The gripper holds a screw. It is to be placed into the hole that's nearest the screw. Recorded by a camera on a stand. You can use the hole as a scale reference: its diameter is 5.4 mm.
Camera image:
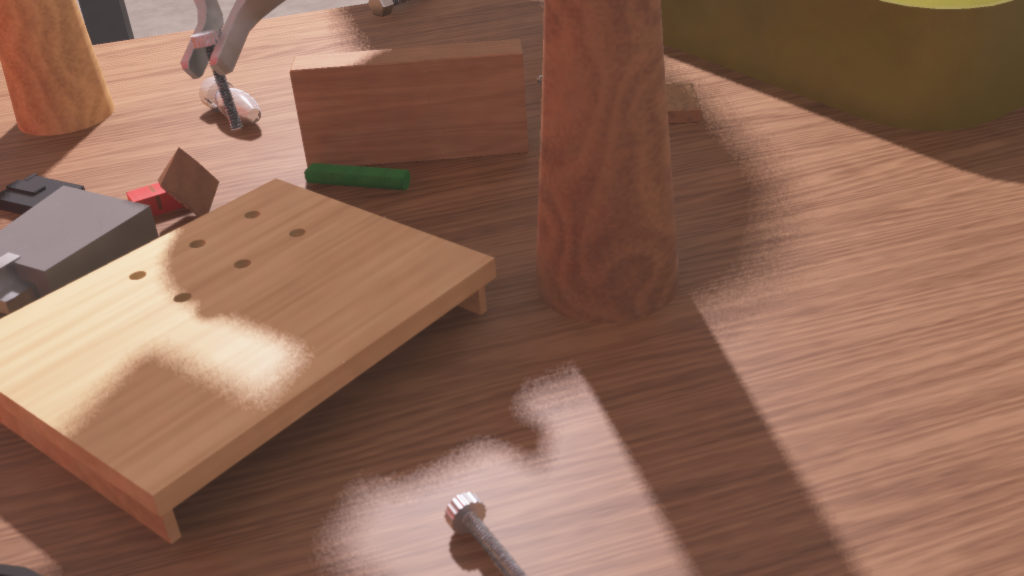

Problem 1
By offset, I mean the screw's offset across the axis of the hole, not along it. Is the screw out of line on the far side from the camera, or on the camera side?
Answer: On the far side from the camera, 6 mm.
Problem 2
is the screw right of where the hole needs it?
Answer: yes
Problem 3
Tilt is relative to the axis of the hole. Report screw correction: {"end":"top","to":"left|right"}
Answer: {"end":"top","to":"right"}
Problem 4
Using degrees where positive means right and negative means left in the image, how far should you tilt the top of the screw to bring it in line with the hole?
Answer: 6°
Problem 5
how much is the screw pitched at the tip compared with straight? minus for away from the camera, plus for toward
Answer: +11°
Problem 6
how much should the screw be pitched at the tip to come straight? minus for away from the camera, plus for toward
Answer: -11°
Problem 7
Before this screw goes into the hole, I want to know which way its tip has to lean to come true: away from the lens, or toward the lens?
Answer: Away from the lens
